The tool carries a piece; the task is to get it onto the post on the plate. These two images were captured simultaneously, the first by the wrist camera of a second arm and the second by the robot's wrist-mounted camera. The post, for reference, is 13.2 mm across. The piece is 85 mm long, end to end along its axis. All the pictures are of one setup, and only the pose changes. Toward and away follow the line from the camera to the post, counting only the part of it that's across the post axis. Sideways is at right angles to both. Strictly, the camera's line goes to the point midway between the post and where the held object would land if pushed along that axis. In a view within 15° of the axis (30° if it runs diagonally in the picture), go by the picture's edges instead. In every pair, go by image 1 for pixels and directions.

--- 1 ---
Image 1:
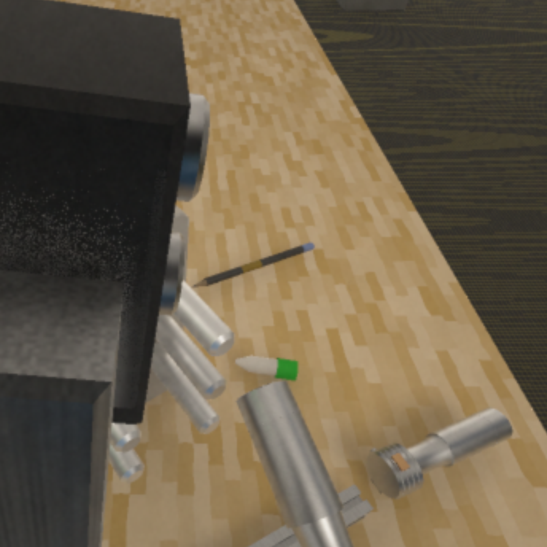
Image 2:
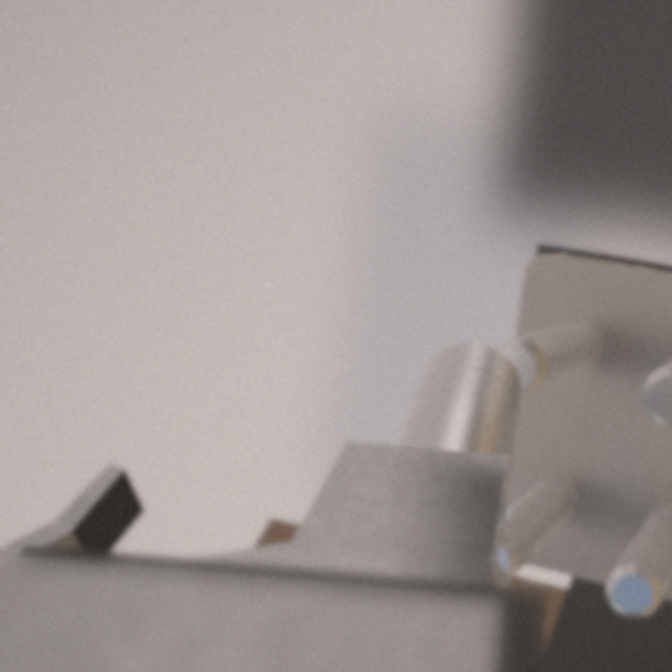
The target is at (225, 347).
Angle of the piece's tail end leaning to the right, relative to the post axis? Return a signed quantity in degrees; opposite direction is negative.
-20
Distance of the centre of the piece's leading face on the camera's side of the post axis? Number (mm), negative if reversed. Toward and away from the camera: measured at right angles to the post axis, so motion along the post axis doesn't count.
1.9
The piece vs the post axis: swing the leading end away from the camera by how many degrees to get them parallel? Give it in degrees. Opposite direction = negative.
8
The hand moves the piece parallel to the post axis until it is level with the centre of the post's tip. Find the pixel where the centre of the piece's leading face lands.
(221, 347)

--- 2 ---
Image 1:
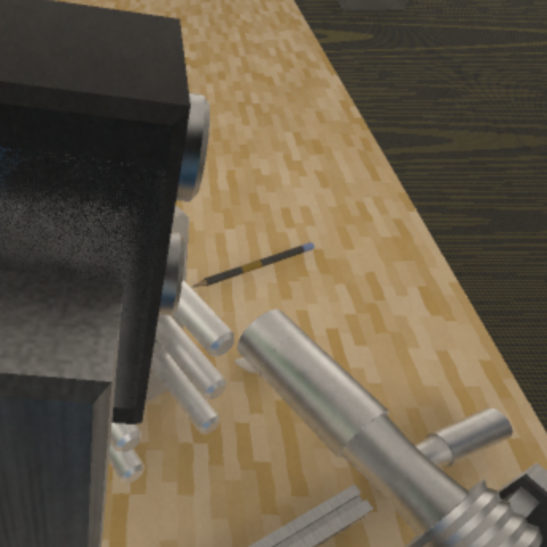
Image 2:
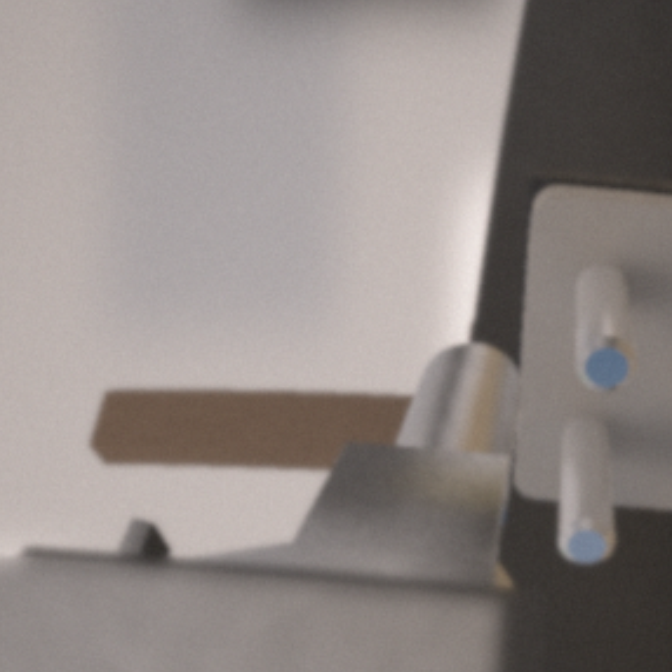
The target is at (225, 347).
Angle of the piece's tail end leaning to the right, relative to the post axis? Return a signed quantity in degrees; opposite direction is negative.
0
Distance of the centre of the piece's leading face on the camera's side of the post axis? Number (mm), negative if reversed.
23.5
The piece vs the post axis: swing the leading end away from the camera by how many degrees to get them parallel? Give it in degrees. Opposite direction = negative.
0
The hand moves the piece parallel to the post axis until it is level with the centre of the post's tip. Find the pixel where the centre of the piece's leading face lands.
(231, 303)
